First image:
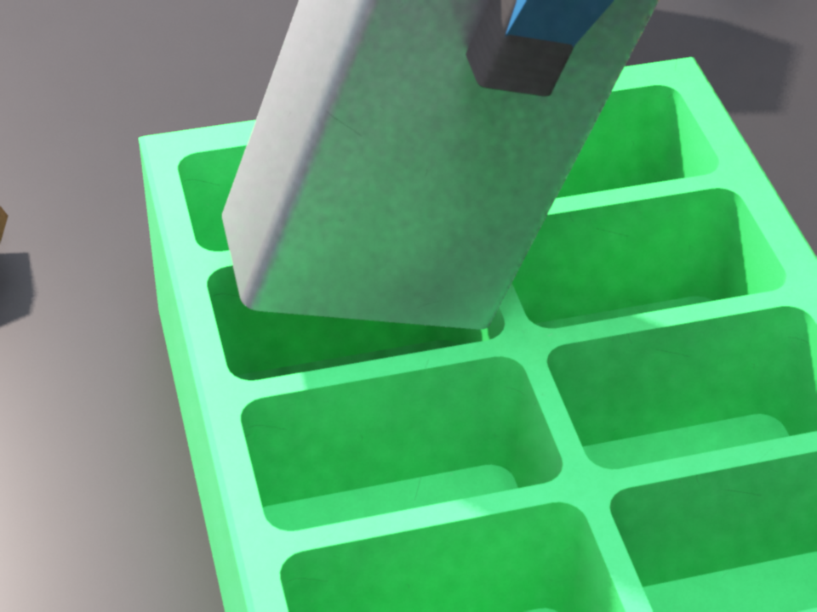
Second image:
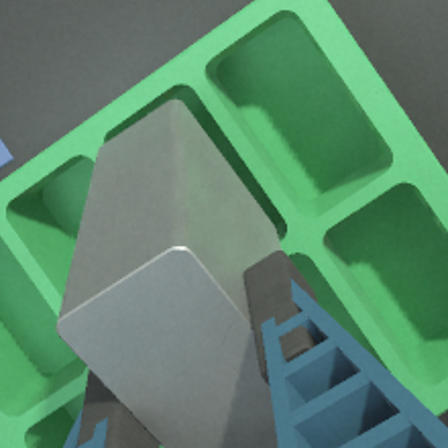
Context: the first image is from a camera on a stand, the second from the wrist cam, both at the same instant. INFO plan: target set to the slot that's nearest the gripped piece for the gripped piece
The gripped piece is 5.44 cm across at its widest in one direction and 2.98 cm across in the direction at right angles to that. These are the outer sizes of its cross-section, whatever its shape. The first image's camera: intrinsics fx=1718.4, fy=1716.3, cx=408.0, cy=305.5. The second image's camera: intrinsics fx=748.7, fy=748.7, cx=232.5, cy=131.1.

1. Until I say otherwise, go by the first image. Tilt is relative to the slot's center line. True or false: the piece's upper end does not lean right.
false
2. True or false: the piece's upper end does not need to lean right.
true
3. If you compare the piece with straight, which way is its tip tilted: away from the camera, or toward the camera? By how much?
Toward the camera, 3 degrees
